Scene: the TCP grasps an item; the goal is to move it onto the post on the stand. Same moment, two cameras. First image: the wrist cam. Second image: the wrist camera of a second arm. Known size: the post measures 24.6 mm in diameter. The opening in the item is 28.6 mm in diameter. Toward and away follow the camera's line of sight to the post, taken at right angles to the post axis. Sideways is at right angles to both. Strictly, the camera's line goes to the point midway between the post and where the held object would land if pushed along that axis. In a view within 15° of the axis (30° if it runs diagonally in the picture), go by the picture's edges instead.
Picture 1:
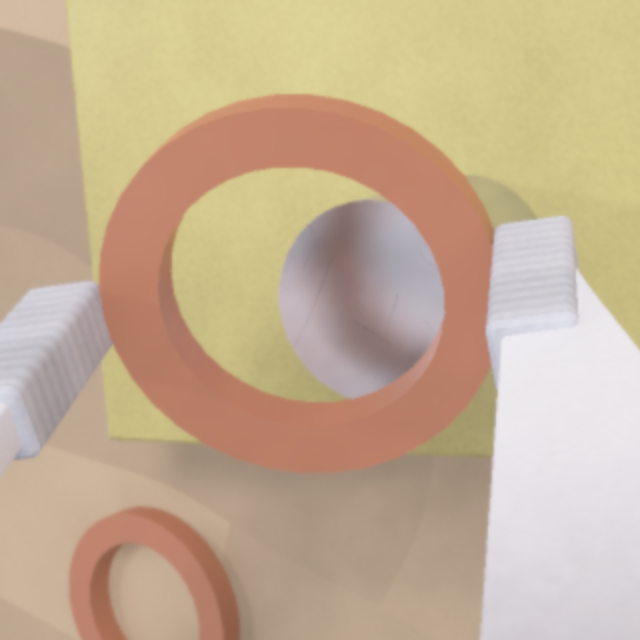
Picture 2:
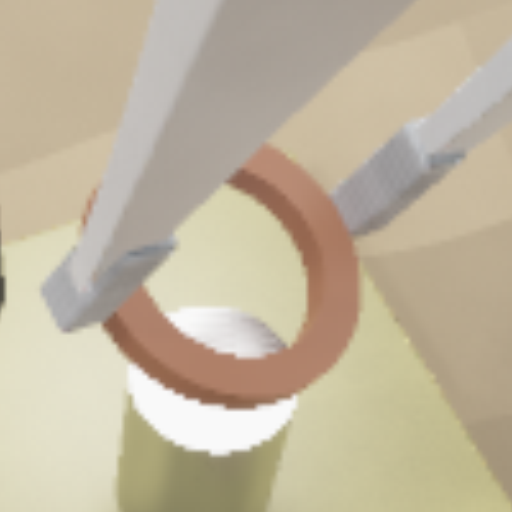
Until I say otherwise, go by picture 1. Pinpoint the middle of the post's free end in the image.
[373, 303]
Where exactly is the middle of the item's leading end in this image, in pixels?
[310, 282]
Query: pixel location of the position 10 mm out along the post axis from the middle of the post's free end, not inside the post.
[338, 320]
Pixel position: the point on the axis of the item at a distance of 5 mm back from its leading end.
[301, 302]
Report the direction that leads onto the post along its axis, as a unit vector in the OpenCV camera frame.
[0.26, -0.18, 0.95]
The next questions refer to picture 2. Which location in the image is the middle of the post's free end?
[214, 377]
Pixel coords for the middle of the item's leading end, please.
[215, 273]
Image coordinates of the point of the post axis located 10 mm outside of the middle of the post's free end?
[221, 340]
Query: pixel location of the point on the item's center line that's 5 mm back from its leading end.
[231, 257]
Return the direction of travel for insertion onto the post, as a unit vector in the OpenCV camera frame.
[-0.14, 0.52, 0.84]
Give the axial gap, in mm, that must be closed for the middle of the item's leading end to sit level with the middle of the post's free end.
18 mm
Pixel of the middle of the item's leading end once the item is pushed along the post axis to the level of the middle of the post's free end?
[202, 344]
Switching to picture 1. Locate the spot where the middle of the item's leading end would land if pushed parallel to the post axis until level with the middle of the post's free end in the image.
[378, 256]
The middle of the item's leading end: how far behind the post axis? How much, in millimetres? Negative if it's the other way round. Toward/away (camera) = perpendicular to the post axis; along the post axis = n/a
-3
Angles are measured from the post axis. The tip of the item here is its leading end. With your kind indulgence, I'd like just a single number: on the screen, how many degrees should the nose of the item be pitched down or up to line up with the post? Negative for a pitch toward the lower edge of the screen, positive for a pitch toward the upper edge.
-19°
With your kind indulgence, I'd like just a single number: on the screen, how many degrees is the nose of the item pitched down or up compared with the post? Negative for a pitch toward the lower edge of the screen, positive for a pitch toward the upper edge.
+19°
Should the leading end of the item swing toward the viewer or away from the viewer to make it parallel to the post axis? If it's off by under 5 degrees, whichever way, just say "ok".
Toward
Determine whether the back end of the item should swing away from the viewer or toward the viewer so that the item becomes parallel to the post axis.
Away
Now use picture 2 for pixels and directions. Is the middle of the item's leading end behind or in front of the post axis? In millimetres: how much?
Behind, 5 mm
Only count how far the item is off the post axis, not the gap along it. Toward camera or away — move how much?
5 mm toward the camera.
